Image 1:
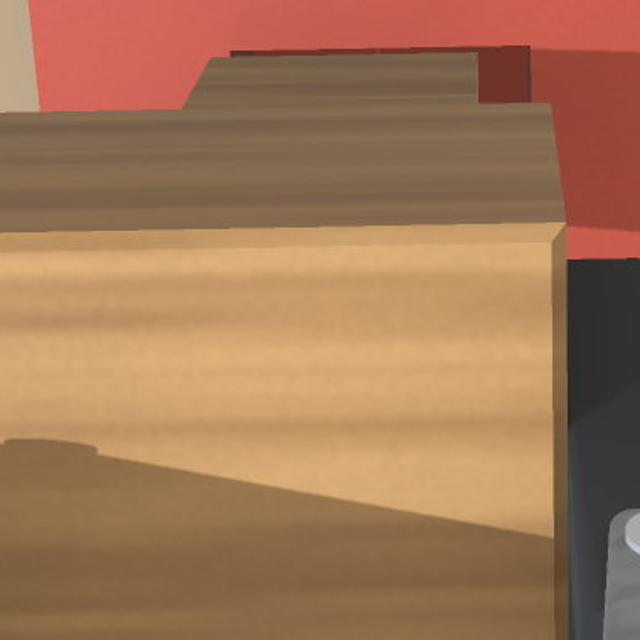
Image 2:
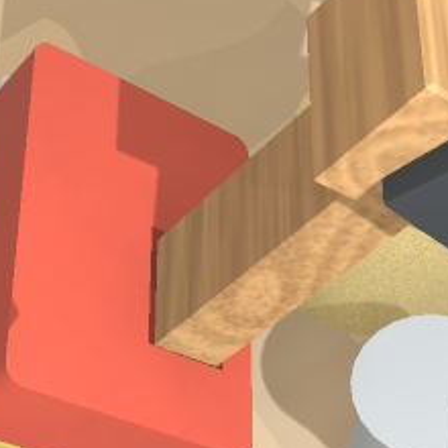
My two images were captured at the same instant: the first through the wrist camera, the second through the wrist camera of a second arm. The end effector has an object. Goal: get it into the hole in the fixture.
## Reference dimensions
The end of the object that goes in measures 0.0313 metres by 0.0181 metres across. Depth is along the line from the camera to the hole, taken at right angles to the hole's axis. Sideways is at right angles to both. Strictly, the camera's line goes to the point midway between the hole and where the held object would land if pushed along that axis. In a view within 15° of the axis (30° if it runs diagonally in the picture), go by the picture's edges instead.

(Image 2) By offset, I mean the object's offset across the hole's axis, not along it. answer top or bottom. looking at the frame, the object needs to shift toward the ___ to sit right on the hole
top
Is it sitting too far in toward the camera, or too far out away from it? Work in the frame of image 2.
Too far in toward the camera
